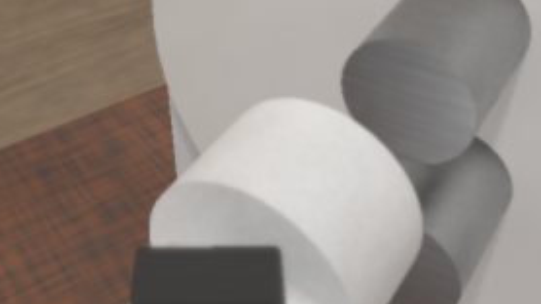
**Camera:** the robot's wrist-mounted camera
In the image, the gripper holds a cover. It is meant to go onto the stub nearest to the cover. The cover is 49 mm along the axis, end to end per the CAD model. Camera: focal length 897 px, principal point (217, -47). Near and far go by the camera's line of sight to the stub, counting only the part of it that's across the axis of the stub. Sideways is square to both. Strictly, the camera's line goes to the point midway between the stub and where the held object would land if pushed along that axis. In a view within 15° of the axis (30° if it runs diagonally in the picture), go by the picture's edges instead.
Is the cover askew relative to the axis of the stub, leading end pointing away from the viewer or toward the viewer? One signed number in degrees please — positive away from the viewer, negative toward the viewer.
0.2
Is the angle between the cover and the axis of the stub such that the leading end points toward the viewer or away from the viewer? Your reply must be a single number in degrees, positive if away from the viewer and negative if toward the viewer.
0.2
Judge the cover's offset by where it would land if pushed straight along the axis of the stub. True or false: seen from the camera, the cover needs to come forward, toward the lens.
True
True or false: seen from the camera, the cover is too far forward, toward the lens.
False
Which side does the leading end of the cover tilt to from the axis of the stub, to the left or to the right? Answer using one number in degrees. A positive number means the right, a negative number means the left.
0.1
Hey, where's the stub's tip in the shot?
(405, 102)
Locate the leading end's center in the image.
(320, 191)
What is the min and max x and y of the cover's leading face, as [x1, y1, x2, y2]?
[230, 97, 423, 281]
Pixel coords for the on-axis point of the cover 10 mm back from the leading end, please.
(287, 233)
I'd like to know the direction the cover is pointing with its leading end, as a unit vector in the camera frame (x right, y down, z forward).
[0.56, -0.40, 0.73]
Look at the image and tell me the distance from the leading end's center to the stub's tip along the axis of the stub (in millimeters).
22.5 mm
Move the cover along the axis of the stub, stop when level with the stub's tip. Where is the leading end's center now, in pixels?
(383, 111)
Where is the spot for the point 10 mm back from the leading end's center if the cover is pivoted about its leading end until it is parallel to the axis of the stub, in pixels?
(287, 233)
